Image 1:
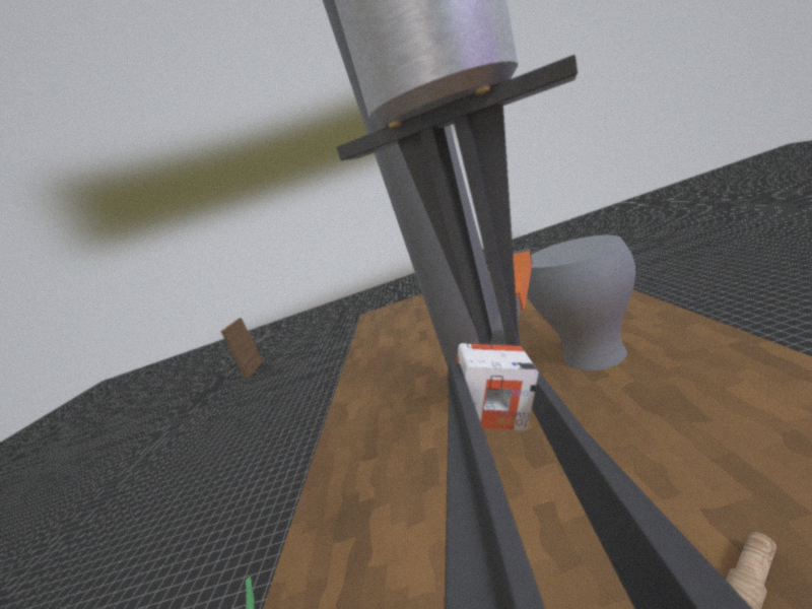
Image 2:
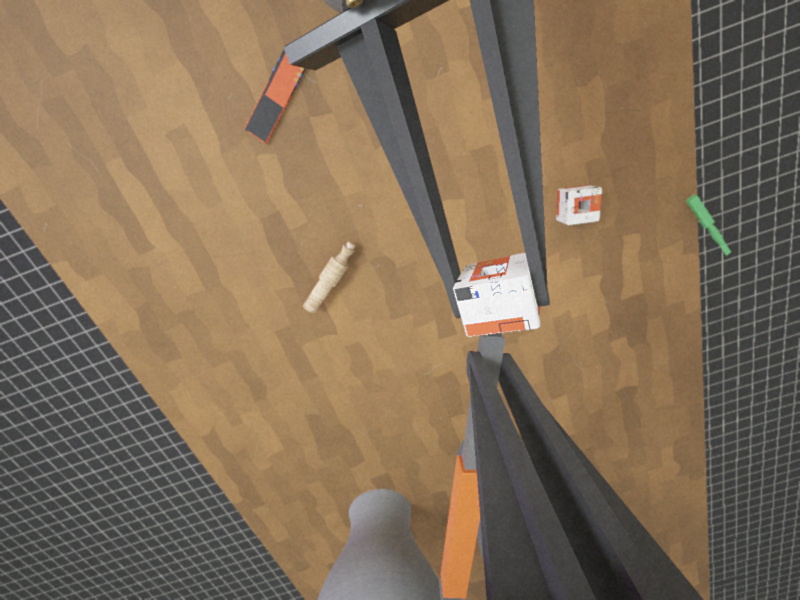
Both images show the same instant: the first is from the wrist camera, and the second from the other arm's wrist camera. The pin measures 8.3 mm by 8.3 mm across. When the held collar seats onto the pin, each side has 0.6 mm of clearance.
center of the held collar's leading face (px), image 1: (486, 372)
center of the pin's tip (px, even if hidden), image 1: (497, 362)
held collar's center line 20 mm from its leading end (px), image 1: (497, 399)
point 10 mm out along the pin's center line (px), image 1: (494, 375)
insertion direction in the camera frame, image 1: [0.34, -0.41, 0.85]
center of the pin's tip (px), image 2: (492, 333)
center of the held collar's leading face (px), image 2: (504, 316)
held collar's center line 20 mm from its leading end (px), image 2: (493, 270)
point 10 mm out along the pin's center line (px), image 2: (496, 310)
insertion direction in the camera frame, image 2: [-0.06, 0.94, 0.33]
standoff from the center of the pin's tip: 7 mm
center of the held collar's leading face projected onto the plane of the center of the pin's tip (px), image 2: (502, 333)
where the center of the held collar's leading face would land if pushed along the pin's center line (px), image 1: (489, 363)
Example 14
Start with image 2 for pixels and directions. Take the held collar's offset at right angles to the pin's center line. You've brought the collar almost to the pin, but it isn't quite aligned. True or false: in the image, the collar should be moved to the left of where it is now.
True
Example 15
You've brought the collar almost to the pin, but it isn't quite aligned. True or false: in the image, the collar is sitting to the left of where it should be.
False
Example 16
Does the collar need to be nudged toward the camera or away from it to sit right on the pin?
Toward it
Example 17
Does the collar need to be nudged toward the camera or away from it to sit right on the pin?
Toward it
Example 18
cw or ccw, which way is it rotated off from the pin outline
cw
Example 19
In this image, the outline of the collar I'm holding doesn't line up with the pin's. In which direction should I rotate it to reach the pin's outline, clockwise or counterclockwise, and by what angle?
Counterclockwise, 20.3°.
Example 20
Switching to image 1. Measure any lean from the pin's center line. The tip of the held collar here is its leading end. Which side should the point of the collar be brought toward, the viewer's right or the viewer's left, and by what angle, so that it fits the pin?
The viewer's right, 19.6°
